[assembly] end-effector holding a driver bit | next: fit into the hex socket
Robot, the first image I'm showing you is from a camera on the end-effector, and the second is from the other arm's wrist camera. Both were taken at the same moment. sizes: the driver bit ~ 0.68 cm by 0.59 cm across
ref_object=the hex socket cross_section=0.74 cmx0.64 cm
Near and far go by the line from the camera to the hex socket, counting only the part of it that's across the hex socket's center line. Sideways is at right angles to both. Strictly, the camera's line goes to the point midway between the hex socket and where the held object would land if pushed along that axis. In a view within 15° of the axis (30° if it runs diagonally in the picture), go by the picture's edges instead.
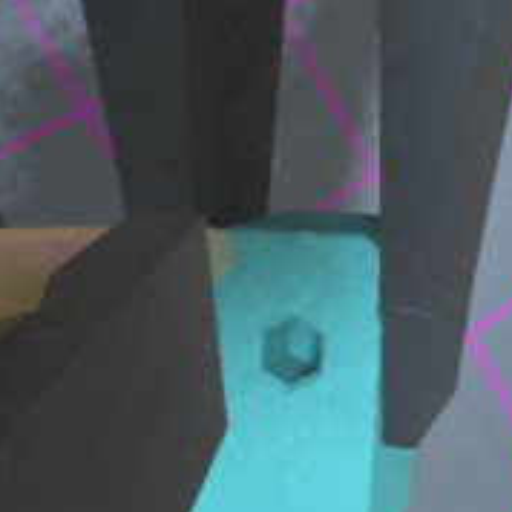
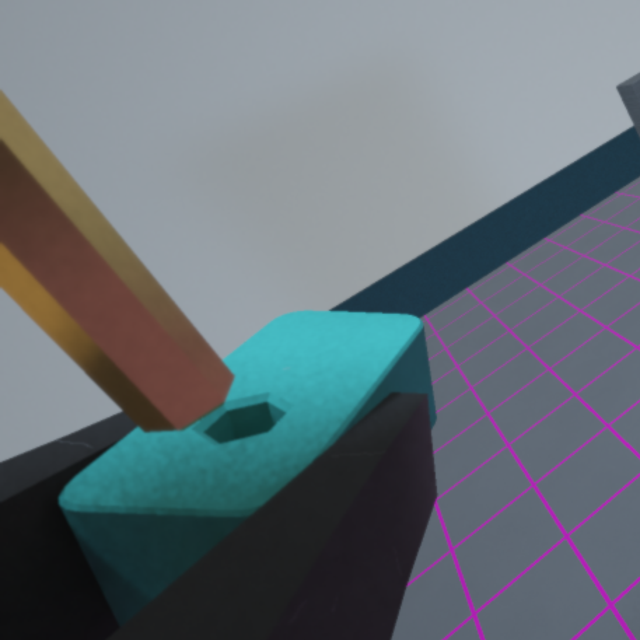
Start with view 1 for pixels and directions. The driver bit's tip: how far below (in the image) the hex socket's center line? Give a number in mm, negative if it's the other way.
-13.0

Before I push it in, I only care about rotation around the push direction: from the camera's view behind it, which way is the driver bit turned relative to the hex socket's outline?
Counterclockwise

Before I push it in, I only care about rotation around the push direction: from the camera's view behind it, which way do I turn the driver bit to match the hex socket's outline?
Clockwise

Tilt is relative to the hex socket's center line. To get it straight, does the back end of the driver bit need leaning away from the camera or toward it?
Away from the camera

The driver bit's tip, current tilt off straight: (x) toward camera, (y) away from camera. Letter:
y

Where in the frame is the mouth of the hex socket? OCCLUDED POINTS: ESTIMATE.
(288, 353)

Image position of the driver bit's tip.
(200, 257)

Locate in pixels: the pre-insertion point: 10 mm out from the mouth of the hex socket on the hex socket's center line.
(249, 377)

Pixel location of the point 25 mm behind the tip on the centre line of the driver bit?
(148, 266)

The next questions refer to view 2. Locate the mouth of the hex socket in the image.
(244, 416)

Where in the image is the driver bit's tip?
(194, 406)

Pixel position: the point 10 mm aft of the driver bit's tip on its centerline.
(106, 308)

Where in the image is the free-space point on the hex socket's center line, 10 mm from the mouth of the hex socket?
(219, 333)

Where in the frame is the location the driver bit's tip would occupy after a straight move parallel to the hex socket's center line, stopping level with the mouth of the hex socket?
(227, 501)

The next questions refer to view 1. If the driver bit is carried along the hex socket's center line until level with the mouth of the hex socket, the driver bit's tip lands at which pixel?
(243, 241)

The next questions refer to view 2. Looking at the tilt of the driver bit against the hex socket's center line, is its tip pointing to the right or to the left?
Right

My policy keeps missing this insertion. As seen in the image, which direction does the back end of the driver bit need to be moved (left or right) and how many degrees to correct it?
Right, 17.0 degrees
